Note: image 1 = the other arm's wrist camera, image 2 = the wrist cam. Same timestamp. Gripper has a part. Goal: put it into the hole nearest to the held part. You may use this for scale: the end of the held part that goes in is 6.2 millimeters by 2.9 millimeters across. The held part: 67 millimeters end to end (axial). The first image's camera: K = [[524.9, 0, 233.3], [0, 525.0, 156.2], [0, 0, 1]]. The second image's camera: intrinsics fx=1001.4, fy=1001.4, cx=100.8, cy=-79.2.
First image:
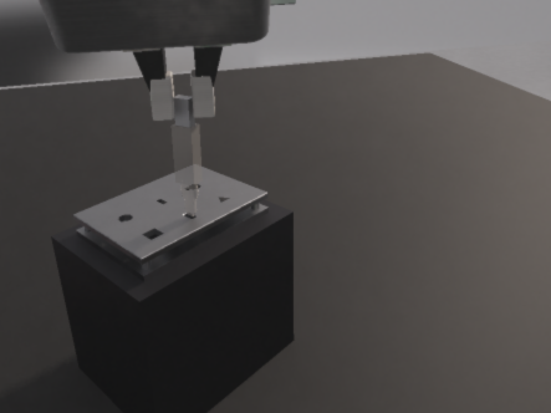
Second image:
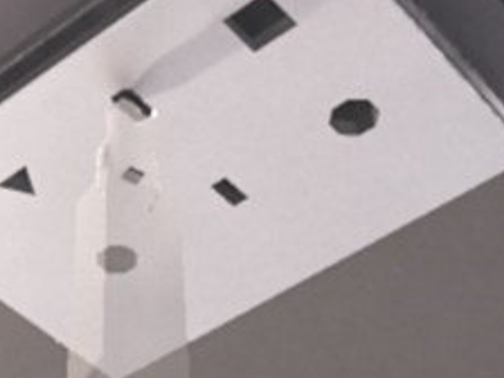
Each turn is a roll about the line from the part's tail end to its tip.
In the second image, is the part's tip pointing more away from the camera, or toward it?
Away
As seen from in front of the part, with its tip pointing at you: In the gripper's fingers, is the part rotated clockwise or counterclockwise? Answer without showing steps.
Counterclockwise
